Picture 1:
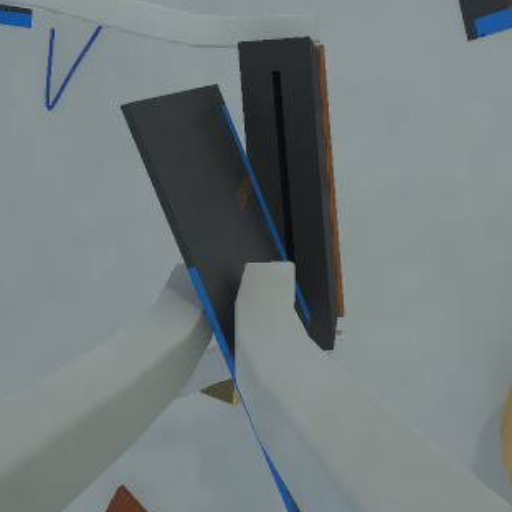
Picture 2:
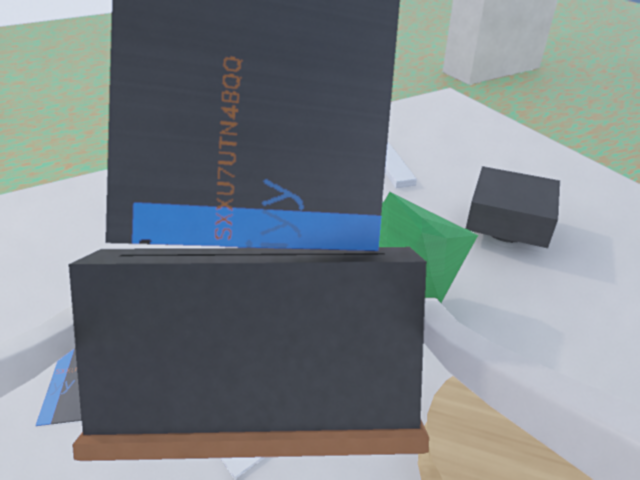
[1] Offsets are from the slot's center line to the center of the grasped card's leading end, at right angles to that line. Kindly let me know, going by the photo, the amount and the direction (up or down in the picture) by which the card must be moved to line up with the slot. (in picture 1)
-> Up, 1 mm

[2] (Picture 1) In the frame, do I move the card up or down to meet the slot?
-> up

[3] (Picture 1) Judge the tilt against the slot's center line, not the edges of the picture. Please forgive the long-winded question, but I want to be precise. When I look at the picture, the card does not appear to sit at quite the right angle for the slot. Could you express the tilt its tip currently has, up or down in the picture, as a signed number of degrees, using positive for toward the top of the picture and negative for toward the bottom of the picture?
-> +4°

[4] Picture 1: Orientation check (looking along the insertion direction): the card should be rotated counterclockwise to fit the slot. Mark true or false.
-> False

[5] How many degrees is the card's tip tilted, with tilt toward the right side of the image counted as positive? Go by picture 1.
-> -3°

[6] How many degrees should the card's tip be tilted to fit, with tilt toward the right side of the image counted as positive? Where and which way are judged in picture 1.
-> 3°

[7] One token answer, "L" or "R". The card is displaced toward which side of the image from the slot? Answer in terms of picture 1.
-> L

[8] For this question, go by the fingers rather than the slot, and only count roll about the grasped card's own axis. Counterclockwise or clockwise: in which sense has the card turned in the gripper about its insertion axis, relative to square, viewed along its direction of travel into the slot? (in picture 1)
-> Counterclockwise

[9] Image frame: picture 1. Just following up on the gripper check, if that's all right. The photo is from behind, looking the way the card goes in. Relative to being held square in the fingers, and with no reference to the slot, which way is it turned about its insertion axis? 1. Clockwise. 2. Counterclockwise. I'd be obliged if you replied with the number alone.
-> 2
